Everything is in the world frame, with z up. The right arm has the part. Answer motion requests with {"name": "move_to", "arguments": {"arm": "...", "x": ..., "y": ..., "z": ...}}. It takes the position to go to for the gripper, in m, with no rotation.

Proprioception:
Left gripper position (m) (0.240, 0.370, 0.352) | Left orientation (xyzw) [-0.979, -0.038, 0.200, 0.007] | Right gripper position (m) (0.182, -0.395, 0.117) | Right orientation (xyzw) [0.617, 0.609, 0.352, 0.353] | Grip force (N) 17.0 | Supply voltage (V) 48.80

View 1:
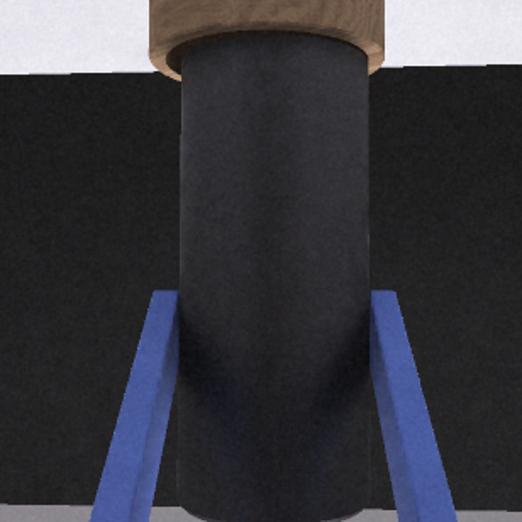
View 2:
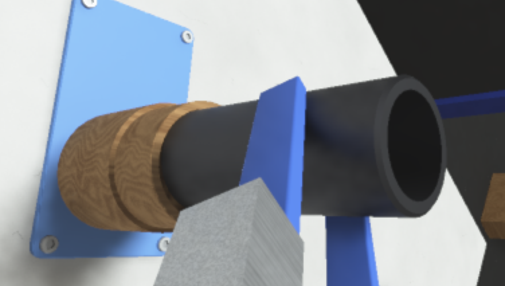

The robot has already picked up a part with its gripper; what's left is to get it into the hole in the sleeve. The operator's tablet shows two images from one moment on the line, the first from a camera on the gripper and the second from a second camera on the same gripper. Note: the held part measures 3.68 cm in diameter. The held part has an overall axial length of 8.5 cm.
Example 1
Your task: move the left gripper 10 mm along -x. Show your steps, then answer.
Now at (0.240, 0.370, 0.352)
Move by (-0.010, 0.000, 0.000)
x: 0.240 - 0.010 = 0.230
y: 0.370 + 0.000 = 0.370
z: 0.352 + 0.000 = 0.352
So: {"name": "move_to", "arguments": {"arm": "left", "x": 0.230, "y": 0.370, "z": 0.352}}
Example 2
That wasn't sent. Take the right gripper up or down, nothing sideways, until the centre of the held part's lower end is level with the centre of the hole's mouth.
{"name": "move_to", "arguments": {"arm": "right", "x": 0.182, "y": -0.395, "z": 0.117}}
